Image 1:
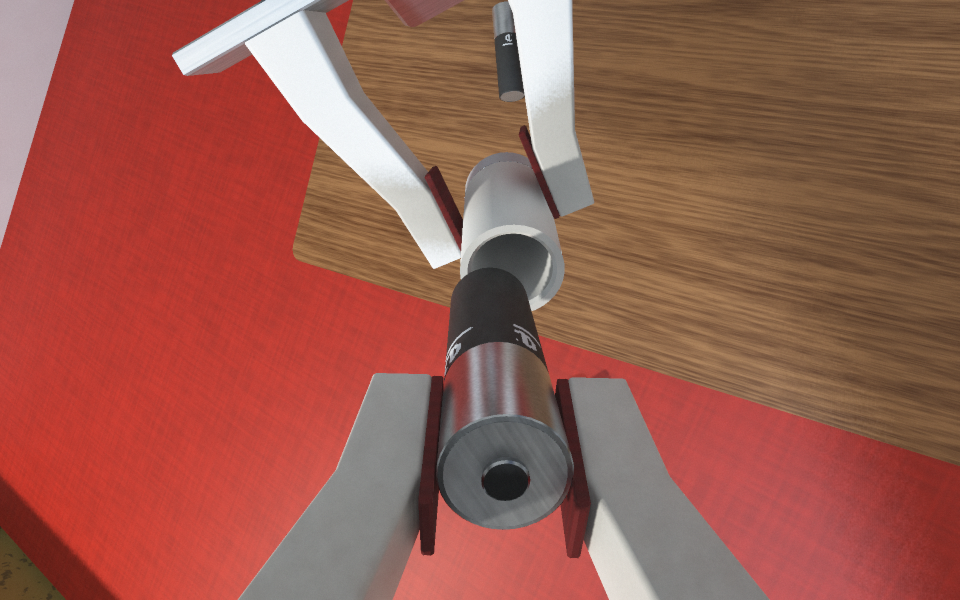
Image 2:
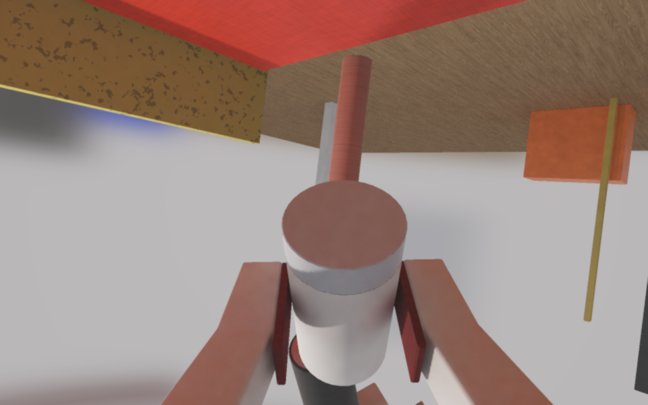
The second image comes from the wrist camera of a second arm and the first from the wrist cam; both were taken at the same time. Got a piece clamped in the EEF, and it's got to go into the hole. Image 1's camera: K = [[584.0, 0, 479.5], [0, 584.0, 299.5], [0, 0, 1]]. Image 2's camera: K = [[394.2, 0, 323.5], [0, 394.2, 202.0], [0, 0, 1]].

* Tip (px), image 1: (489, 304)
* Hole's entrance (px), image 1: (512, 272)
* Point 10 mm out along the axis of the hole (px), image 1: (514, 294)
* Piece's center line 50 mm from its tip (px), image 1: (499, 415)
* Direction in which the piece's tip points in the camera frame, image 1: [-0.02, -0.34, 0.94]
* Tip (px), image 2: (318, 345)
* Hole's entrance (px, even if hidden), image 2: (342, 340)
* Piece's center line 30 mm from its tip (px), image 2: (331, 403)
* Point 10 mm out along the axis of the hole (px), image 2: (342, 357)
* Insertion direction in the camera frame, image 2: [-0.02, -0.73, -0.68]
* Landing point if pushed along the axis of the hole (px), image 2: (317, 334)
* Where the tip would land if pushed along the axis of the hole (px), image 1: (489, 289)
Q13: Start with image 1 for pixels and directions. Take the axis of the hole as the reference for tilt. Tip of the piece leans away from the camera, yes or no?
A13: Yes
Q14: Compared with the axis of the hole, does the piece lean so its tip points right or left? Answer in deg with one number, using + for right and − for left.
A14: -2.0
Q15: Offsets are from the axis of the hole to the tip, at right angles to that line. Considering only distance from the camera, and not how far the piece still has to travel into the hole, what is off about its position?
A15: It is too far from the camera
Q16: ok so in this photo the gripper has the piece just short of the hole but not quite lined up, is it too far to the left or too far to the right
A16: too far to the left
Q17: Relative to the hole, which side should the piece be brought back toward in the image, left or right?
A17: Right
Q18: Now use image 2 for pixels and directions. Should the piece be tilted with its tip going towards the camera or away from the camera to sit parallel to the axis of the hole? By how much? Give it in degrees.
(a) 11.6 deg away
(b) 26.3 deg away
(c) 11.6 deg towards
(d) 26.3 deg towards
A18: c
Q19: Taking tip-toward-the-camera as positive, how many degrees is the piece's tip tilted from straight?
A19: -11.6 degrees
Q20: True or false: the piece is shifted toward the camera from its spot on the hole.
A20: False
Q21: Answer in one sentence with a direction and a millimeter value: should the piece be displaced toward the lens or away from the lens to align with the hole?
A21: It should be displaced 2.1 mm toward the lens.
